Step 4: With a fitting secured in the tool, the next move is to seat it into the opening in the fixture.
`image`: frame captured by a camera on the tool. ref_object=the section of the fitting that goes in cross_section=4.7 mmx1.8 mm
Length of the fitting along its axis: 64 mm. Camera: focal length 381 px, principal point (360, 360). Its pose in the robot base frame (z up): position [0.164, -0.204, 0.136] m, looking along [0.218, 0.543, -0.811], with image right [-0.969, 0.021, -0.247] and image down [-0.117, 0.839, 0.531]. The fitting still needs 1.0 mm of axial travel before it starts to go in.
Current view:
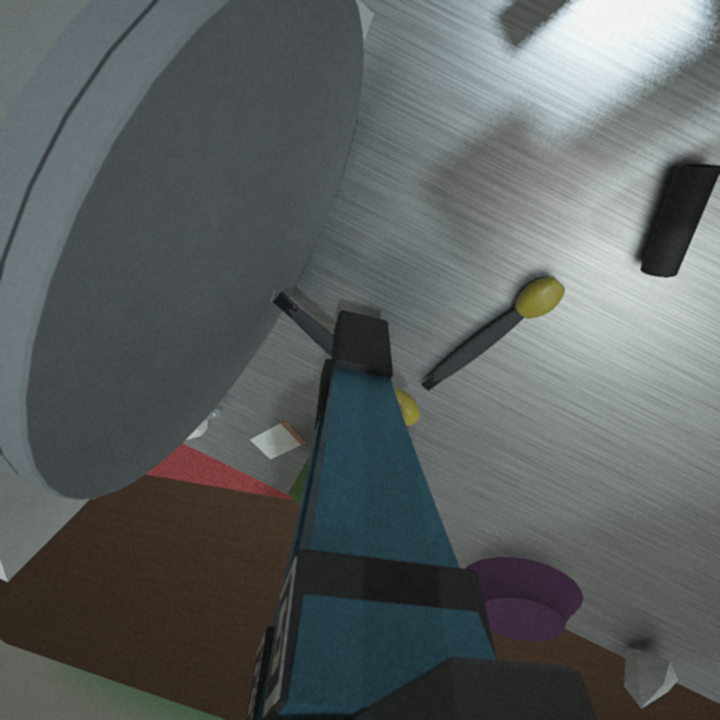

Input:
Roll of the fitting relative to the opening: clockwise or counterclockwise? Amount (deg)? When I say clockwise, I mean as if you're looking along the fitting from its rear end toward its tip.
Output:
Can't tell exactly from this view: probably between 9° clockwise and 23° counterclockwise. A closer look or another angle would help.
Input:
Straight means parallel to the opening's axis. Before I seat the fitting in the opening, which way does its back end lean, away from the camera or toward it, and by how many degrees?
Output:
Away from the camera, by 9 degrees.
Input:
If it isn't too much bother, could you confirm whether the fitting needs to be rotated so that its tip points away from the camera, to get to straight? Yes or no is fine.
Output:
Yes
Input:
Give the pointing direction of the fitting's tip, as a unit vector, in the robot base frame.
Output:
[0.73, -0.68, 0.00]
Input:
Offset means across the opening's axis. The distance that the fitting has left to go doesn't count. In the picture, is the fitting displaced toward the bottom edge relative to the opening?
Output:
No
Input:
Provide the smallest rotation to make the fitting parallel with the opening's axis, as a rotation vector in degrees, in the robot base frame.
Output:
[0, 0, 16]
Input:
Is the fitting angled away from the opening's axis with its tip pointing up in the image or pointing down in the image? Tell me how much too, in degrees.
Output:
up, 13°
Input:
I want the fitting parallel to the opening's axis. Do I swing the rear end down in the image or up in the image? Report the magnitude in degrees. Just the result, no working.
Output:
up, 13°
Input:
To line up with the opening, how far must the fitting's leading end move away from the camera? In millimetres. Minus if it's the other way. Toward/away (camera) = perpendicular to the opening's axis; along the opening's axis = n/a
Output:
-1
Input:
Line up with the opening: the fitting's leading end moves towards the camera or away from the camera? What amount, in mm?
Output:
towards, 1 mm
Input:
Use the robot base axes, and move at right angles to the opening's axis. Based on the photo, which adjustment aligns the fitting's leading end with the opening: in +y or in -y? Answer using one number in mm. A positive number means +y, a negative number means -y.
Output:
0
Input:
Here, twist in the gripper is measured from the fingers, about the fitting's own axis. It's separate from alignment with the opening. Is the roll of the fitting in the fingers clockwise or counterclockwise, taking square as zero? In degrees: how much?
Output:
Unclear from this view: probably between 15° clockwise and 18° counterclockwise. I'd look again from closer, or from another side.
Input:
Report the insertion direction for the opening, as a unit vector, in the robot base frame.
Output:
[0.89, -0.45, 0.00]
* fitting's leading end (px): (277, 296)
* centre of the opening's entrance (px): (272, 297)
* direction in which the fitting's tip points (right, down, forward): [-0.73, -0.66, -0.21]
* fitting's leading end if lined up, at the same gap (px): (274, 298)
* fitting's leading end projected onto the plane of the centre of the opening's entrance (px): (274, 295)
